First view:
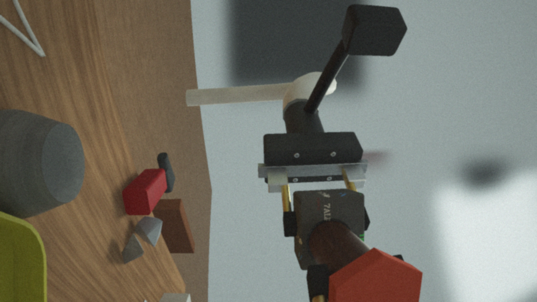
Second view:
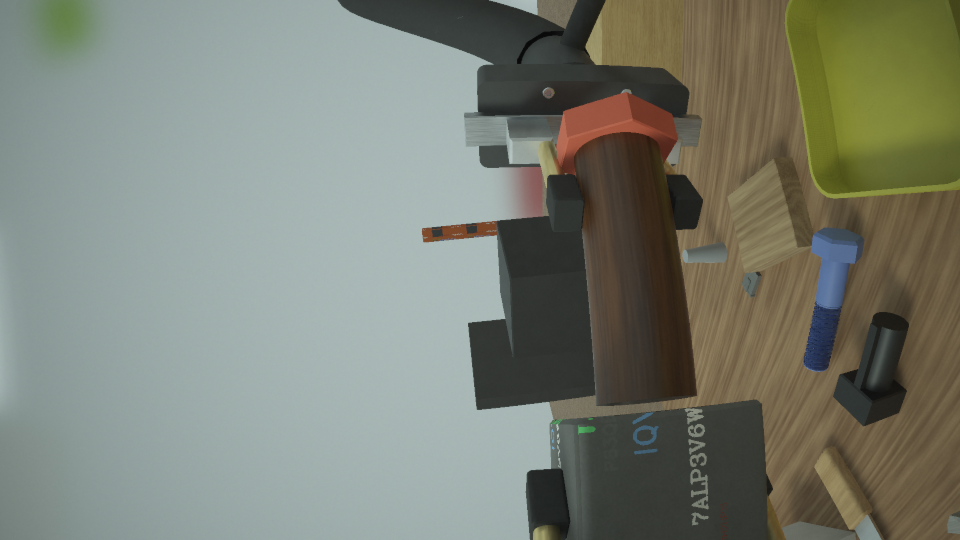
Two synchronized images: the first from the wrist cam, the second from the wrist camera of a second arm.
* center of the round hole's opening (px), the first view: (329, 241)
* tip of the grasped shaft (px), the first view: (330, 241)
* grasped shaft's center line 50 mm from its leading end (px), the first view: (350, 268)
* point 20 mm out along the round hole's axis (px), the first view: (336, 249)
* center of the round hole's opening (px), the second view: (645, 412)
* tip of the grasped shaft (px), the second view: (646, 401)
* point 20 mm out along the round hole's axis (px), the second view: (639, 345)
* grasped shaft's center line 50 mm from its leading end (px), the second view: (630, 240)
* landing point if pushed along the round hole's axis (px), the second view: (647, 412)
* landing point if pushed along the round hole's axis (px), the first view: (329, 240)
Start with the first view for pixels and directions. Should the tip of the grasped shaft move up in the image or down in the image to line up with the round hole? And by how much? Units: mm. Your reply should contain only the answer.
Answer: down, 0.8 mm
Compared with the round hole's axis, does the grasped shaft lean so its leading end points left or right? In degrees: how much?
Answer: 0°
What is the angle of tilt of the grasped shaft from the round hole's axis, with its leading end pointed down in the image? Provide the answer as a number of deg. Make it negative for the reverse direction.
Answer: -1
